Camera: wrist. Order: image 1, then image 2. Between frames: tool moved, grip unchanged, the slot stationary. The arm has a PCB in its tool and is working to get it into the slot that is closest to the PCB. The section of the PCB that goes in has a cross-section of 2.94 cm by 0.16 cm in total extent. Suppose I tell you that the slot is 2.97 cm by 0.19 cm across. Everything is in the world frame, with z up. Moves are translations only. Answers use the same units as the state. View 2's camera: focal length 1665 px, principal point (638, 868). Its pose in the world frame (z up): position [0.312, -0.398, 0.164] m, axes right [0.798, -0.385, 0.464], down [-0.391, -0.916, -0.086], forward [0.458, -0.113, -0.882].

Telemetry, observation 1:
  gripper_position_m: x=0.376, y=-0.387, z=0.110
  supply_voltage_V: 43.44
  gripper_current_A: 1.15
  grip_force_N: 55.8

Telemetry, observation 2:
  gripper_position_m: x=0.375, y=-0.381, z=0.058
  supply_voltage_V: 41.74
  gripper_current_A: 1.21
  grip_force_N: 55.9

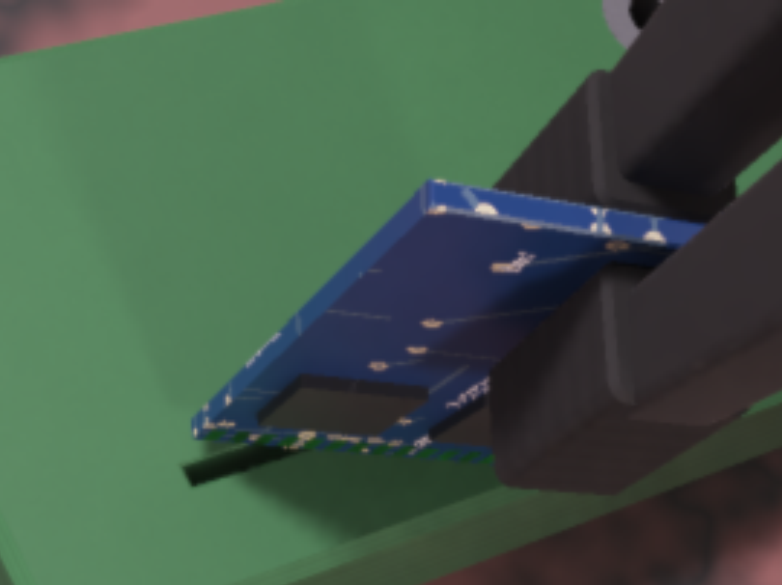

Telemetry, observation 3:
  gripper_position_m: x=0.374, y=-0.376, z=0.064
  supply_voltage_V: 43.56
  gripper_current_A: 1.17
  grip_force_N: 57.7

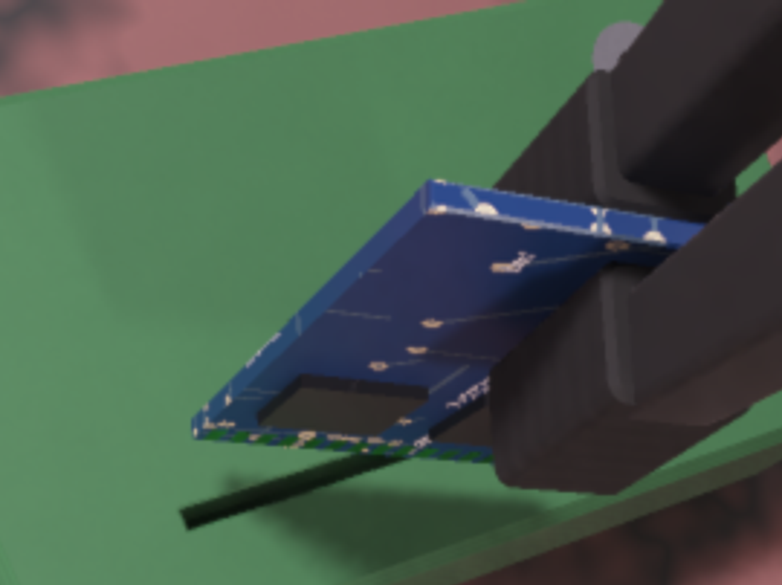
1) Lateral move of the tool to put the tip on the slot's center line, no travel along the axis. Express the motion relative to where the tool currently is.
x=0.000, y=0.000, z=0.000

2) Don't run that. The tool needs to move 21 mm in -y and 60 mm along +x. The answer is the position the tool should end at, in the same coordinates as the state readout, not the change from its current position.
x=0.434, y=-0.397, z=0.064

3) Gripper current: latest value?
1.17 A
